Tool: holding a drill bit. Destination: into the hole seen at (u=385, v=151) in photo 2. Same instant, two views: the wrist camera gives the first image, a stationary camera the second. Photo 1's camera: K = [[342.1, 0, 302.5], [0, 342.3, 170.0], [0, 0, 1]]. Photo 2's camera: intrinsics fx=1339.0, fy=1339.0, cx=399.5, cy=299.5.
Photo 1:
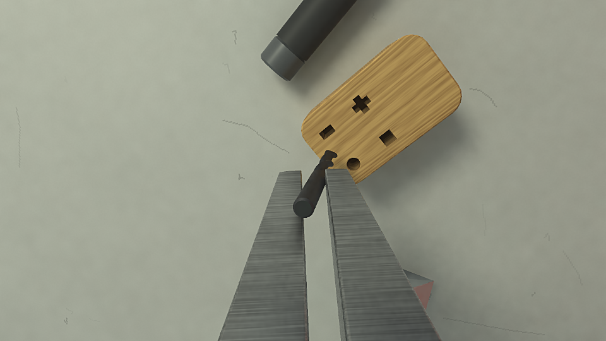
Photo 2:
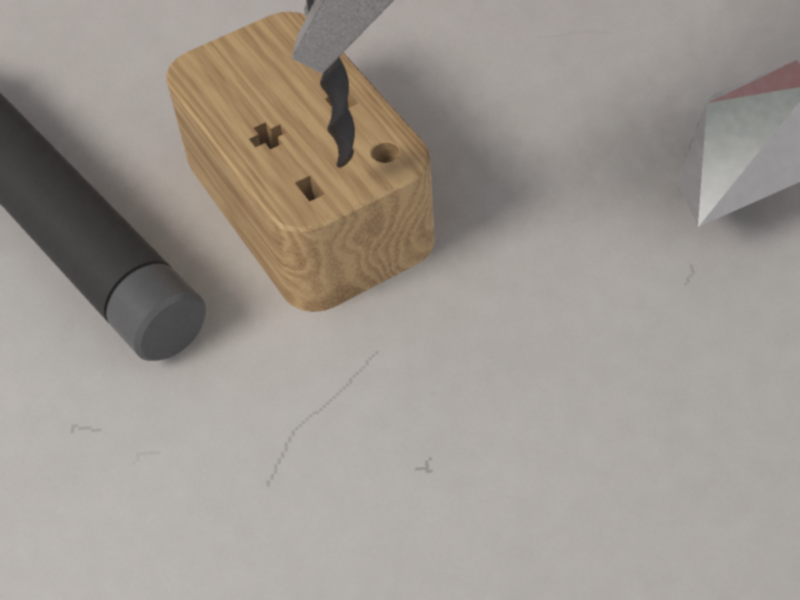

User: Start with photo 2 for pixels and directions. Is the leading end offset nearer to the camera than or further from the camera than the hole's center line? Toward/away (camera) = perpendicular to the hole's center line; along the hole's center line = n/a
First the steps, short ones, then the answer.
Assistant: Photo 2: leading end at (345, 158), hole at (385, 151)
Photo 1: leading end at (331, 154), hole at (353, 164)
Let g be the gap along the axis, d the offset away from photo 2's camera, and s the offset to the right in photo 2
s ≈ -8.1 mm
In photo 2 it looks -0.5 mm out along the axis: 0.69 g + 0.72 d + 0.02 s = -0.5
In photo 1 it looks -7.6 mm across the axis (right is positive): 1.0 d - 0.02 s = -7.6
Solving: g = 7.6 mm, d = -7.8 mm
Final answer: Nearer
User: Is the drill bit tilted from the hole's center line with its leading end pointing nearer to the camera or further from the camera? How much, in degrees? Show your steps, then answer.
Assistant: Leading end at (345, 158)
20 mm back along its center line: (335, 91)
If it were straight, that would be at (335, 82)
The difference has a component of 8.7 px nearer to the camera
At about 3.82 px/mm, that's 8.7 / 3.82 = 2.3 mm
Its back end leans asin(2.3 / 20) = 7° that way, so its leading end points further from the camera
Final answer: Further, 7°
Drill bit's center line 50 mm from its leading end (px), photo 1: (308, 198)
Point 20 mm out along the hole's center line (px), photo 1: (356, 177)
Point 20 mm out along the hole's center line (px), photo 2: (378, 79)
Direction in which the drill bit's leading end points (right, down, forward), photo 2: [0.05, 0.51, 0.86]
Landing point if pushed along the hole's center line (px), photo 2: (348, 184)
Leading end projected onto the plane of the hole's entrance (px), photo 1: (331, 150)
